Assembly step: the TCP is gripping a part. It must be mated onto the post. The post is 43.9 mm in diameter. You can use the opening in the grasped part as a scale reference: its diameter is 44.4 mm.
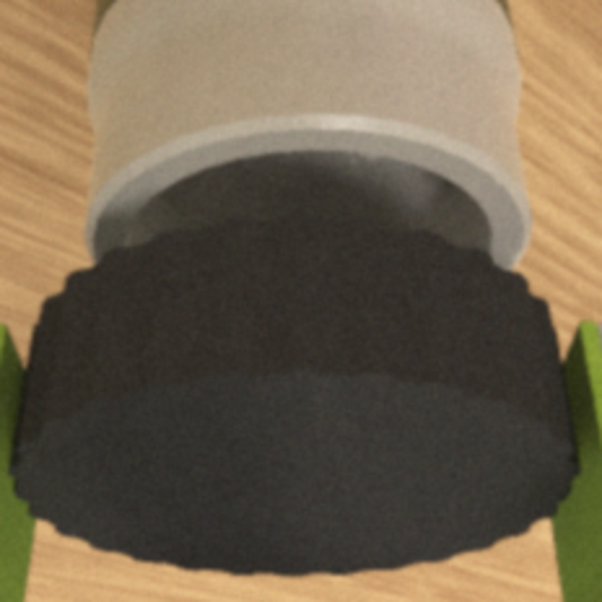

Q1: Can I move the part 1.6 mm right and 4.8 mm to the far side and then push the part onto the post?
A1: No. That move goes the wrong way. Shift the part 1.6 mm right and 4.8 mm to the near side. Then push it straight on.
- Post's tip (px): [309, 254]
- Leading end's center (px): [295, 356]
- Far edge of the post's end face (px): [310, 345]
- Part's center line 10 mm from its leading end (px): [295, 458]
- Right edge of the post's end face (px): [521, 248]
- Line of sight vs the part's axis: 64°
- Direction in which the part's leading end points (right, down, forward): [-0.01, -0.76, 0.65]

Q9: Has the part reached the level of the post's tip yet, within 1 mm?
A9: No
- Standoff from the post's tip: 8.5 mm
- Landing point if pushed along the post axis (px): [293, 277]
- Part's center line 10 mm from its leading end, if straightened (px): [297, 459]
